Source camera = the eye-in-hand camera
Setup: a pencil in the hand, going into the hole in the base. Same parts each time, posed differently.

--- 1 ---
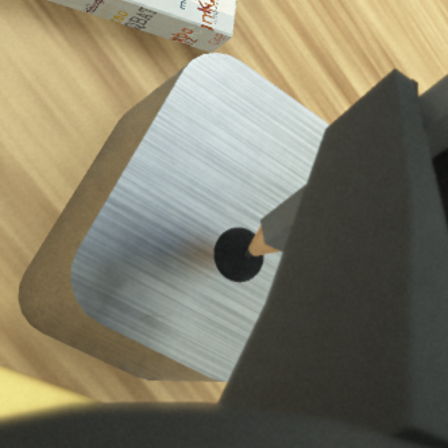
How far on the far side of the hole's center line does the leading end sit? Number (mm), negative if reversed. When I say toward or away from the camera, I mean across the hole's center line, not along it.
+0.4
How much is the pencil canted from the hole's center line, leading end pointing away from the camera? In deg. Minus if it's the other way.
0
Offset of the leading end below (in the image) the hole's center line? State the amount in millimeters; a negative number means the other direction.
+0.5
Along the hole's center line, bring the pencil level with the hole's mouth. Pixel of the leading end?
[241, 256]
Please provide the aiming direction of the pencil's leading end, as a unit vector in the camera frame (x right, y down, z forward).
[-0.55, 0.40, 0.74]

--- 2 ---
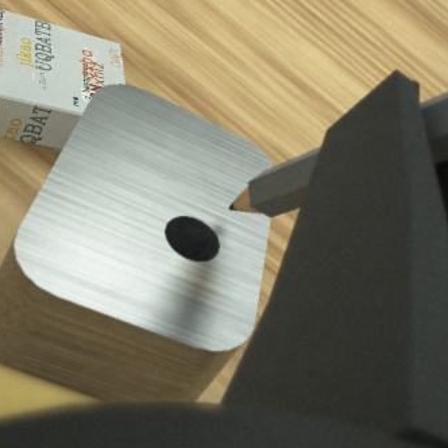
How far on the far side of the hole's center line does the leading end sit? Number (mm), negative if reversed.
+12.0
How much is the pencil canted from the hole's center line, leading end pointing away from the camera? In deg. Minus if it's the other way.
+28
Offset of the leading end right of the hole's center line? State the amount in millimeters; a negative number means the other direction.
+3.1
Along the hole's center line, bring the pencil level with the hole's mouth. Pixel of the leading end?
[225, 216]
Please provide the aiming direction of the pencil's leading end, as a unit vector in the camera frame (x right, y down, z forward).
[-0.61, 0.23, 0.76]

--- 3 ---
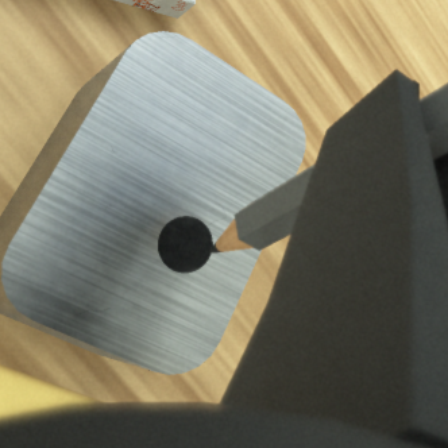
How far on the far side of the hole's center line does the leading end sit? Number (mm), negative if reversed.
+4.0
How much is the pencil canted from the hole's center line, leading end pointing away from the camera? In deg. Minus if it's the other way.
-9
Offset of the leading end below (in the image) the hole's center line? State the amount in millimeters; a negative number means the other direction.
+2.0
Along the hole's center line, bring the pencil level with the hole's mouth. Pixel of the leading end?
[203, 251]
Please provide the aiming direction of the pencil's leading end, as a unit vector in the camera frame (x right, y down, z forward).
[-0.65, 0.37, 0.66]

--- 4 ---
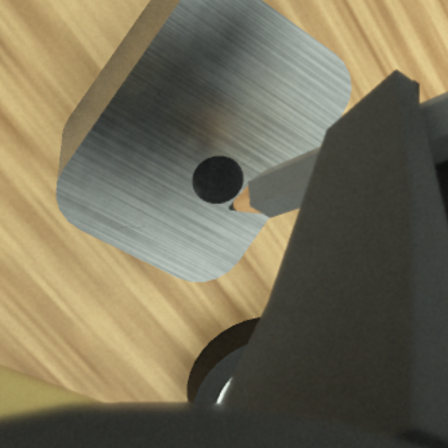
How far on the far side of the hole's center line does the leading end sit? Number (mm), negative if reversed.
+1.1
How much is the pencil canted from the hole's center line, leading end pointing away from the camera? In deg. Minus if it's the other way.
+21
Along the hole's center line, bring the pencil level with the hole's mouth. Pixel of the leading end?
[219, 184]
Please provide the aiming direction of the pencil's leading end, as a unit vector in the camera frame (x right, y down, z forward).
[-0.61, 0.23, 0.76]

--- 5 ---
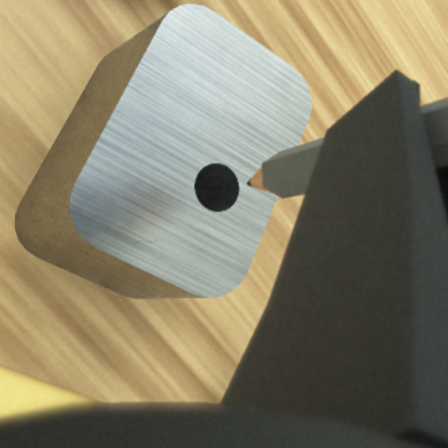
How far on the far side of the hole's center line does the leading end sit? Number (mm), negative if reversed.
-2.8
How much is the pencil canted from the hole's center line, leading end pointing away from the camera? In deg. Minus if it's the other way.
+7
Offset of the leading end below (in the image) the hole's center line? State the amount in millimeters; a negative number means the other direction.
+0.9
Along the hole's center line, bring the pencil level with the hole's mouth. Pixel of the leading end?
[208, 193]
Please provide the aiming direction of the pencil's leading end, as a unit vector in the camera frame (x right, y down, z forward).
[-0.55, 0.15, 0.82]

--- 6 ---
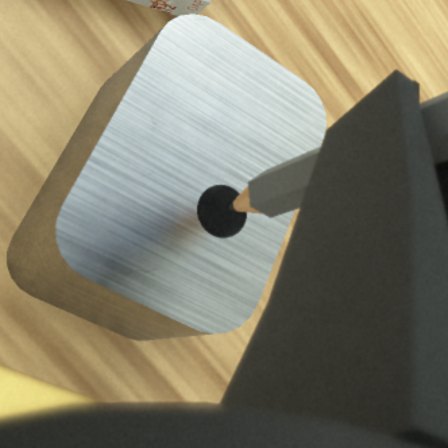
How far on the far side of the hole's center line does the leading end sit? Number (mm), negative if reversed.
0.0
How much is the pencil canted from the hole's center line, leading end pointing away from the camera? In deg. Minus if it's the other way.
0
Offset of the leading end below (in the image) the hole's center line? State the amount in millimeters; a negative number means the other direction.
0.0
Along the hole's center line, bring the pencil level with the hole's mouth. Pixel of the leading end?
[222, 211]
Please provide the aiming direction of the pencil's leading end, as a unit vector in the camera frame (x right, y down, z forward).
[-0.61, 0.23, 0.76]

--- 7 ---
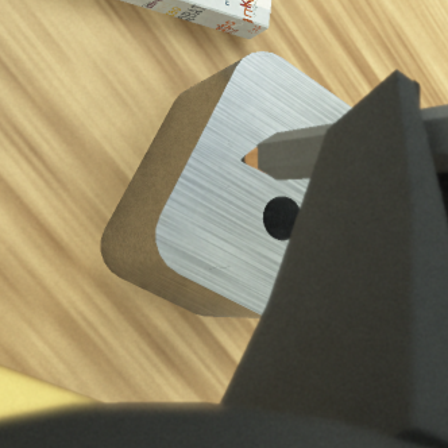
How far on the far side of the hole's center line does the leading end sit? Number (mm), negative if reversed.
-23.2
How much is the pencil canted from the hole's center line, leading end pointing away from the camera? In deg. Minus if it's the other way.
+4
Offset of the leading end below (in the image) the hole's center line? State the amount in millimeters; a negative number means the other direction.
-16.9
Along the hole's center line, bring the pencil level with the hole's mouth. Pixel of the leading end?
[193, 176]
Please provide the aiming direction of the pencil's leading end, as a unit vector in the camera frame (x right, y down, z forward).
[-0.57, 0.06, 0.82]

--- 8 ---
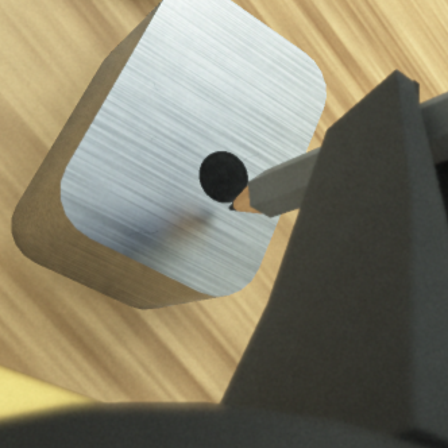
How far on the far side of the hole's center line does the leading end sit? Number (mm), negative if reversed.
-4.0
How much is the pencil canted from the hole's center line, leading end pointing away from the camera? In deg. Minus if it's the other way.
0
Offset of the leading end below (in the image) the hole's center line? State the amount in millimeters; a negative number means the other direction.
+7.3
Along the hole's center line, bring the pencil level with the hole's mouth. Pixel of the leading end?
[222, 211]
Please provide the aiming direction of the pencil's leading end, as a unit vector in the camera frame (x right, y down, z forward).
[-0.61, 0.23, 0.76]
